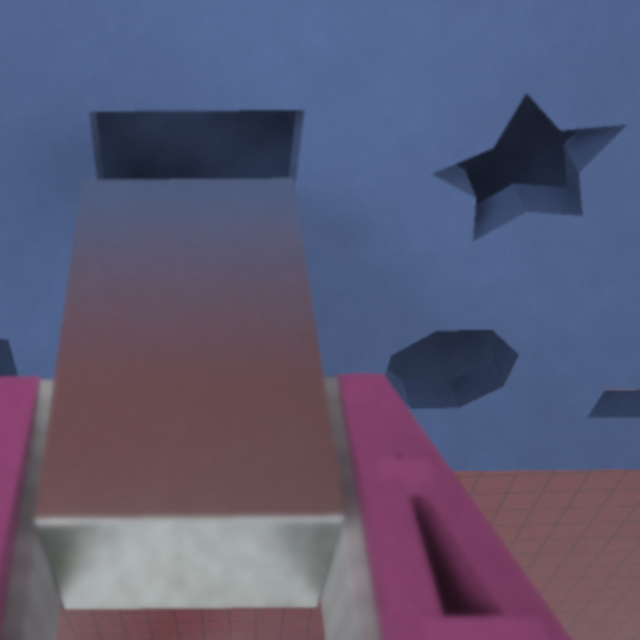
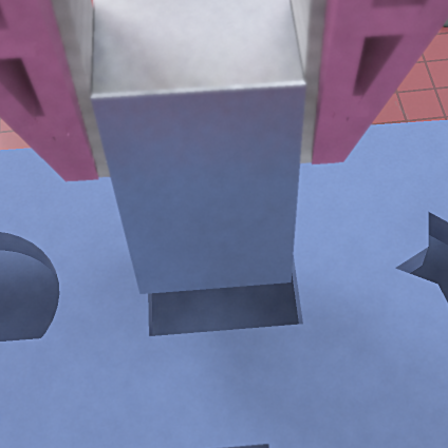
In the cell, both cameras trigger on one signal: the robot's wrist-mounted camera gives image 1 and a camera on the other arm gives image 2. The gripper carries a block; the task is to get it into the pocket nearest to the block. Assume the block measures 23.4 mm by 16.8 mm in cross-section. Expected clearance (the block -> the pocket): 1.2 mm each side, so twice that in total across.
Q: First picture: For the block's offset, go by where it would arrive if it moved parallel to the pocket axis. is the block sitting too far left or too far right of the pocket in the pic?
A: too far left
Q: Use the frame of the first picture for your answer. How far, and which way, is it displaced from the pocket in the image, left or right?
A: 1.2 mm left
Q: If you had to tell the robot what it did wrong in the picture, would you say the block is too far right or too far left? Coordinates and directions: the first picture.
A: I'd say it's too far left.
